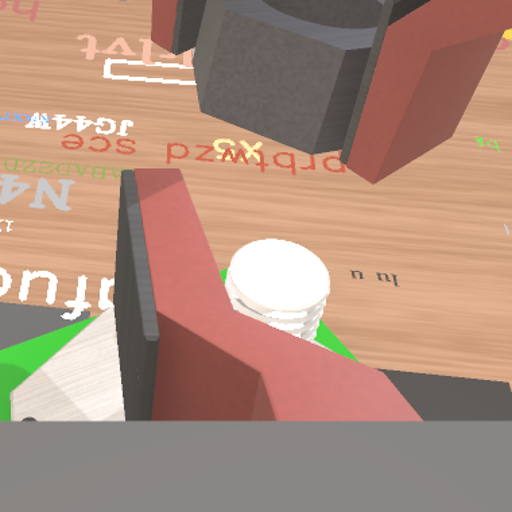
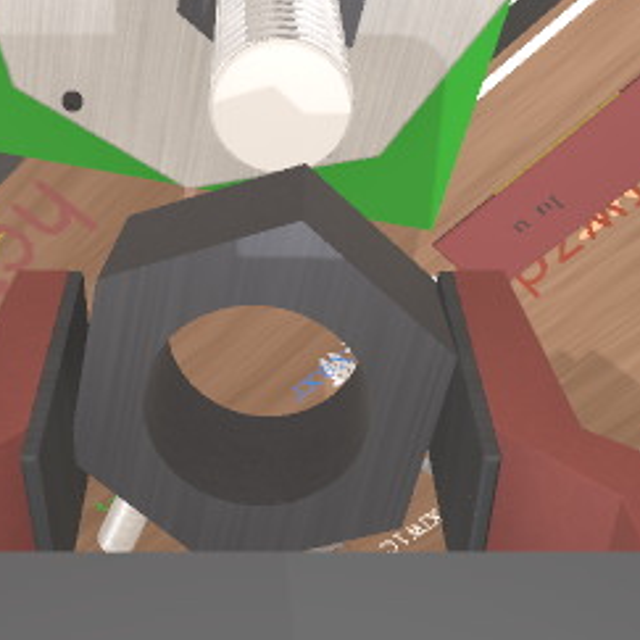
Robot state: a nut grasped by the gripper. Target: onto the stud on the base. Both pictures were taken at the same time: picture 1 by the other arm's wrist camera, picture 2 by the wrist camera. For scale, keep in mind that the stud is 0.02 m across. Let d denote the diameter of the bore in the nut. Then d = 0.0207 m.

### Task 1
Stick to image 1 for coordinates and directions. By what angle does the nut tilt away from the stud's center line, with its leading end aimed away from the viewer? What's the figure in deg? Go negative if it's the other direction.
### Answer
-10
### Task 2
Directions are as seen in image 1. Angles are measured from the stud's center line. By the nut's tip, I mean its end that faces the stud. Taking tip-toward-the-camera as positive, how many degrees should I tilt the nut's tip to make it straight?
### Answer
-10 degrees
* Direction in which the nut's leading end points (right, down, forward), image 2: [0.05, -0.43, 0.90]
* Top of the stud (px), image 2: (281, 110)
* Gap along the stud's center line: 4.19 cm
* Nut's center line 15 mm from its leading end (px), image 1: (318, 13)
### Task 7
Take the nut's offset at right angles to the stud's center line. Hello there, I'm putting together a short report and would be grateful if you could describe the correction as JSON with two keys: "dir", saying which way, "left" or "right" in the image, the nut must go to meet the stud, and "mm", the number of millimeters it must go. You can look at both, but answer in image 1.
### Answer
{"dir": "right", "mm": 5.0}
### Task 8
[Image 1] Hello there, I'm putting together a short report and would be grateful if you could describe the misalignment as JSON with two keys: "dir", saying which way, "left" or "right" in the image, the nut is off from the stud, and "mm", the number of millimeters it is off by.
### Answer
{"dir": "left", "mm": 5.0}
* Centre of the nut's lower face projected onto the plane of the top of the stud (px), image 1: (251, 277)
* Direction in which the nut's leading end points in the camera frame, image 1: [-0.12, 0.82, 0.56]
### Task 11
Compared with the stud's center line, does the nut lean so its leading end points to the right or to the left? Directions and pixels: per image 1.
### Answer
Left
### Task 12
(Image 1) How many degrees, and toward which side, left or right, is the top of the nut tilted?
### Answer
3 degrees, right
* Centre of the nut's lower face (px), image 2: (265, 330)
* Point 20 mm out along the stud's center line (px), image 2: (283, 181)
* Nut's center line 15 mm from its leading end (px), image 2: (257, 399)
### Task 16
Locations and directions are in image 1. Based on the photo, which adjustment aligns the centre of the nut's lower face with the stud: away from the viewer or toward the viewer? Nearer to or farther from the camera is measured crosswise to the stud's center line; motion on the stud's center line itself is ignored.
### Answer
Away
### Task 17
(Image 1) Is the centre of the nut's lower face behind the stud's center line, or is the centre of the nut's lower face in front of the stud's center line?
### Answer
In front
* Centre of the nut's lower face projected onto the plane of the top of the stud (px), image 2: (264, 150)
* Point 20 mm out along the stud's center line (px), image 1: (300, 194)
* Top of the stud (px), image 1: (280, 271)
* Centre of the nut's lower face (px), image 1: (292, 100)
